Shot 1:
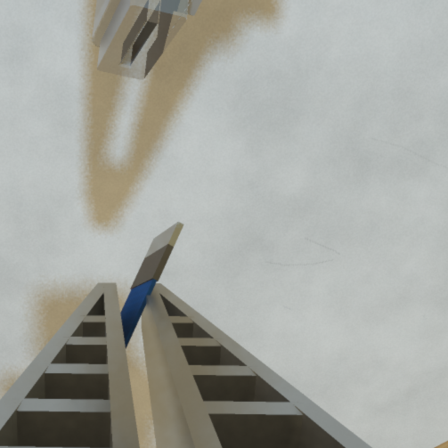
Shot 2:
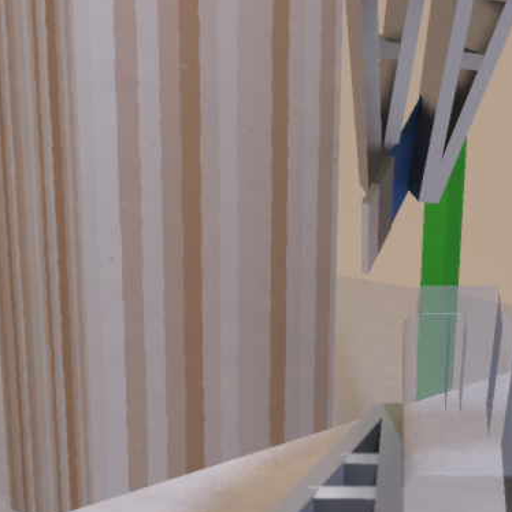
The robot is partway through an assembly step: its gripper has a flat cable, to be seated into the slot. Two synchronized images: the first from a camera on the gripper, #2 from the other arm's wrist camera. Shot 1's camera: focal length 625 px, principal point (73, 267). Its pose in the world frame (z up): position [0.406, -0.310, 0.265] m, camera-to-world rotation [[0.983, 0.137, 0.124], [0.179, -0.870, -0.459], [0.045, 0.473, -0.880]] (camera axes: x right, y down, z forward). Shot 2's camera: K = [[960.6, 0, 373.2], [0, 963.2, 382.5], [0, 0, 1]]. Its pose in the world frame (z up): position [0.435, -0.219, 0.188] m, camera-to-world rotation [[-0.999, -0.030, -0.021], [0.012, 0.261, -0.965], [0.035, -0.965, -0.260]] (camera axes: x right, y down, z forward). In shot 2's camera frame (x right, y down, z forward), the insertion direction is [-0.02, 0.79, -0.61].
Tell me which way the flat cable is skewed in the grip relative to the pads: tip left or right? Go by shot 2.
left
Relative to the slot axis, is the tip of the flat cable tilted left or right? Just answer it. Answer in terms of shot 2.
left
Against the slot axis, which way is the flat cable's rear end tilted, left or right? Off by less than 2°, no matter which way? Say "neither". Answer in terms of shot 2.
right
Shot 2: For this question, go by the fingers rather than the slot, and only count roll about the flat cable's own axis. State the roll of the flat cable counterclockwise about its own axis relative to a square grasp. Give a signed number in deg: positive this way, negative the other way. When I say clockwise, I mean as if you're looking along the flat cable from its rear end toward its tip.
-13
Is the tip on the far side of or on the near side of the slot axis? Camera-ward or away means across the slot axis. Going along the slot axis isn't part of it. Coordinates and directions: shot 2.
far side
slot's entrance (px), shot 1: (137, 46)
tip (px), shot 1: (167, 231)
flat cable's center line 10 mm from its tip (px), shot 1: (143, 285)
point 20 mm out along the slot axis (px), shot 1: (123, 168)
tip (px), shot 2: (364, 240)
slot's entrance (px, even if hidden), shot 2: (454, 349)
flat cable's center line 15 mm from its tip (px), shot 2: (400, 170)
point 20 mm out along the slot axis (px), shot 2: (449, 225)
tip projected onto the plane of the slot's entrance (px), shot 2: (359, 395)
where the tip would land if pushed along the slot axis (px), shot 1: (182, 83)
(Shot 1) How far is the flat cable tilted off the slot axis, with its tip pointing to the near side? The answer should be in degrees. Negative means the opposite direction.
-6
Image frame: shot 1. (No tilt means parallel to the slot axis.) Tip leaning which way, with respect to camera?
Away from the camera.
